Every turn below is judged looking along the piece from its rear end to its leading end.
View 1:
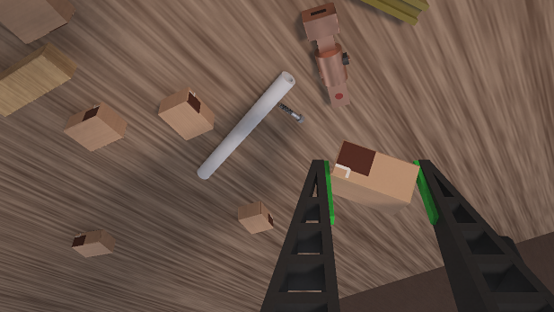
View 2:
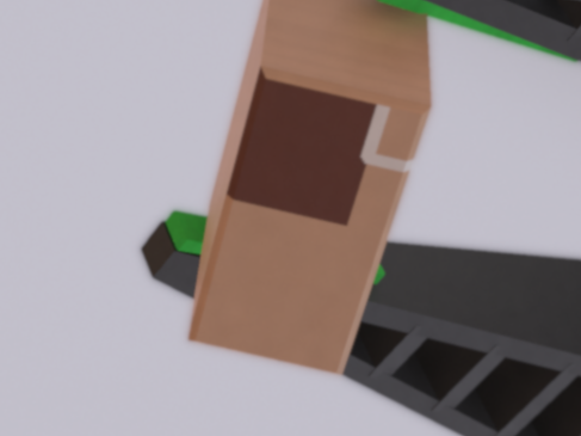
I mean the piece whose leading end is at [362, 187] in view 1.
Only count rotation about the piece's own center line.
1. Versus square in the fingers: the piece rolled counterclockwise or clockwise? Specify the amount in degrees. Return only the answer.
20° clockwise

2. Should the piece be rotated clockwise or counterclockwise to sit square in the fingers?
Counterclockwise
